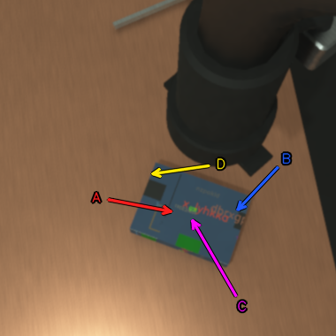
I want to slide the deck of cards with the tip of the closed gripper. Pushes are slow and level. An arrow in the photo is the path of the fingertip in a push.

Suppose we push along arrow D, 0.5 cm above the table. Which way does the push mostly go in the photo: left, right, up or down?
left

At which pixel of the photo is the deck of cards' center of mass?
(190, 214)

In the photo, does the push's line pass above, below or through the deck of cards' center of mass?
Above it

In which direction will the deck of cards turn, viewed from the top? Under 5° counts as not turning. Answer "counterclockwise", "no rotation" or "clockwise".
counterclockwise
